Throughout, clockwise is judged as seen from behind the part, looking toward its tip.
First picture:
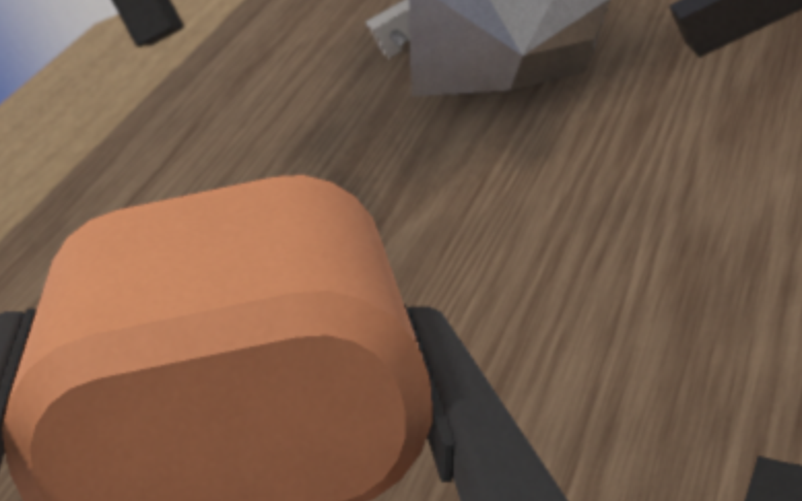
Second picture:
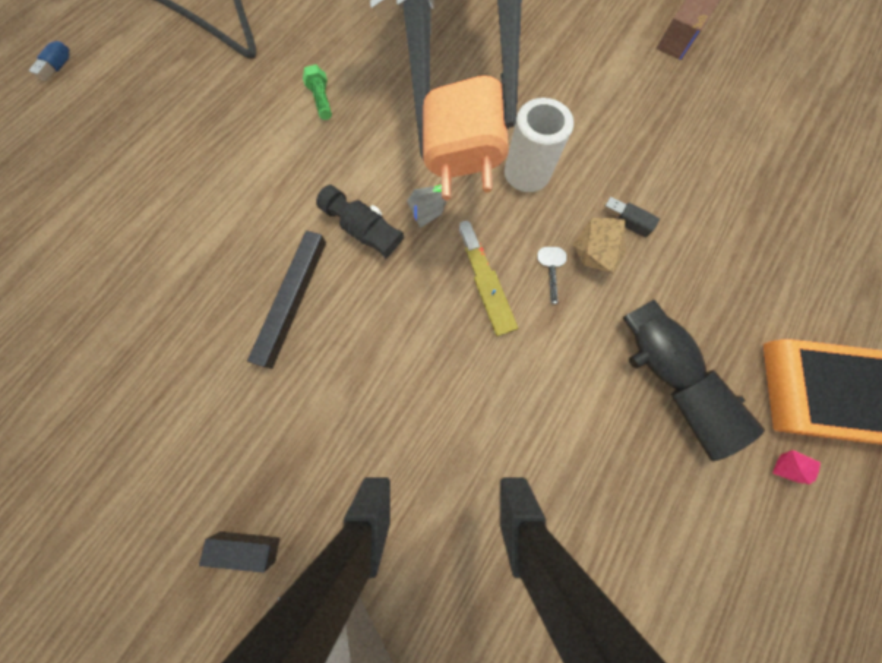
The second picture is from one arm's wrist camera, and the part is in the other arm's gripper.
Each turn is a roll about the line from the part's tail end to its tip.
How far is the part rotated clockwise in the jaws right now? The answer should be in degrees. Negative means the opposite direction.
-12
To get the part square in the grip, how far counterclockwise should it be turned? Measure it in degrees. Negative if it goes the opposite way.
-12
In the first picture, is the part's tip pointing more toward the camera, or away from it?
Away
